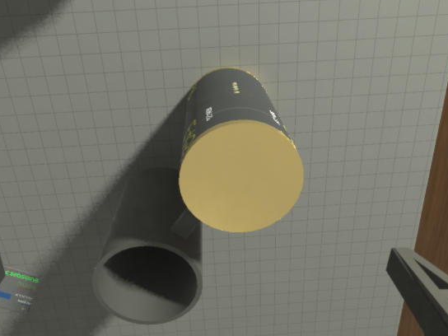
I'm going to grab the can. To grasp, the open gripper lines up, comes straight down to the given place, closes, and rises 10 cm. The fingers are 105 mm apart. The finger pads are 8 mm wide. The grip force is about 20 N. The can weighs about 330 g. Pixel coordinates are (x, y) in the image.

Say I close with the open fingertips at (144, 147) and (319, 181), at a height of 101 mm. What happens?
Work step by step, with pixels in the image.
Way in: clear.
The fingers overlap it by 21 mm from their tips.
Width at the pads: 65 mm
Once gripped, the pads press on it head-on.
Weight: about 330 g
Center of mass: (233, 135), 2 mm horizontally from the middle of where it's gripped
The pads can hold that.
Answer: It's held firmly, and lifts cleanly.
